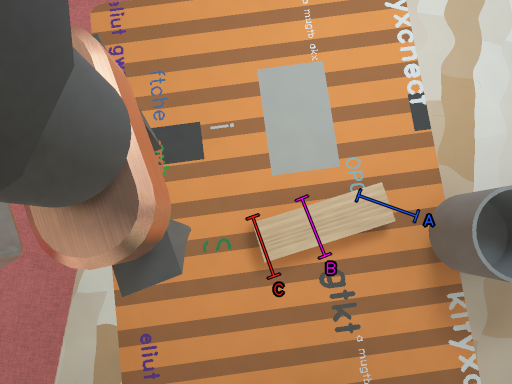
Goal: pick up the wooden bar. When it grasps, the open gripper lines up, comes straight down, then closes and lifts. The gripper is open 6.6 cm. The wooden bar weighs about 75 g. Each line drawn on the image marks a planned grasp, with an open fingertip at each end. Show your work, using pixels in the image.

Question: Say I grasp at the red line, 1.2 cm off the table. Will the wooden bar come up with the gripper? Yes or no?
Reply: Open fingertips: [252, 216] and [273, 276]
Way in: clear.
The fingers overlap it by 0.8 cm from their tips.
Width at the pads: 4.2 cm
Once gripped, the pads press on it head-on.
Weight: about 75 g
Center of mass: [322, 222], 7.0 cm horizontally from the middle of where it's gripped
The pads can hold that.
Answer: Yes
